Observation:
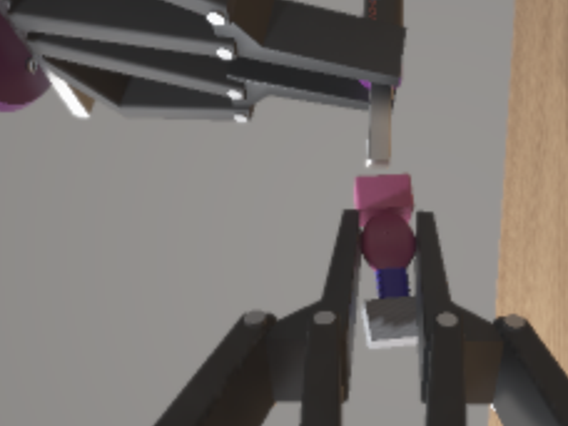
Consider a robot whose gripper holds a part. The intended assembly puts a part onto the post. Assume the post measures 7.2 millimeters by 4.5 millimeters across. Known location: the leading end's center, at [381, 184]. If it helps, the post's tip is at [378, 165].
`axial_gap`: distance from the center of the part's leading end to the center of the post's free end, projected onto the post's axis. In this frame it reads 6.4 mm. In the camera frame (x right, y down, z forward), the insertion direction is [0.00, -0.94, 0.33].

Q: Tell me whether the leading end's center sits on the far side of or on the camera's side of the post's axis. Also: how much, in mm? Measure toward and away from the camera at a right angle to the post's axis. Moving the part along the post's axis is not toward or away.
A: far side, 0.7 mm
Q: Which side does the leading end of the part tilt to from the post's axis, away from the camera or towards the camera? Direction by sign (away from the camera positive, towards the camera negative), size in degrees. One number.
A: 0
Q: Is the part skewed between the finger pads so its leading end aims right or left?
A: left
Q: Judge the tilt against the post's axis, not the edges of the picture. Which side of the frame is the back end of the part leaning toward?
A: Right
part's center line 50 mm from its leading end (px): [399, 340]
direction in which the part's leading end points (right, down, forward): [-0.12, -0.94, 0.32]
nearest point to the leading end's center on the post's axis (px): [378, 183]
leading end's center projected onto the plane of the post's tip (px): [381, 166]
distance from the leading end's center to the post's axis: 1.2 mm
